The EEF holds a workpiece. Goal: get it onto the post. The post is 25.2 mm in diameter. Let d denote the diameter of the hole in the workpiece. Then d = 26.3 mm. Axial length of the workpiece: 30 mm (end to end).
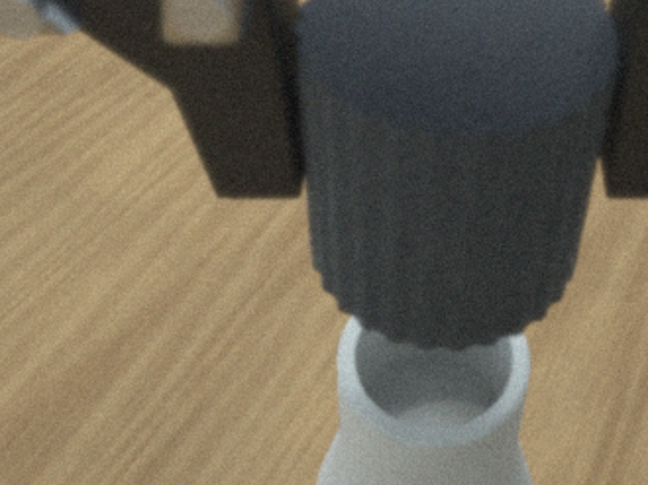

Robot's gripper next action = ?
It's lined up and straight, so slide it straight on.
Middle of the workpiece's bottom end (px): (444, 236)
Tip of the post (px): (434, 354)
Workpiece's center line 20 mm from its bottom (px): (453, 105)
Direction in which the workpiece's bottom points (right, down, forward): [-0.05, 0.77, 0.64]
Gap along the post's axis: 23 mm
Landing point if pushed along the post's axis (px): (436, 353)
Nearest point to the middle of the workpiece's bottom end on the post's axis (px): (441, 236)
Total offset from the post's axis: 0 mm
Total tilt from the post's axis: 0°
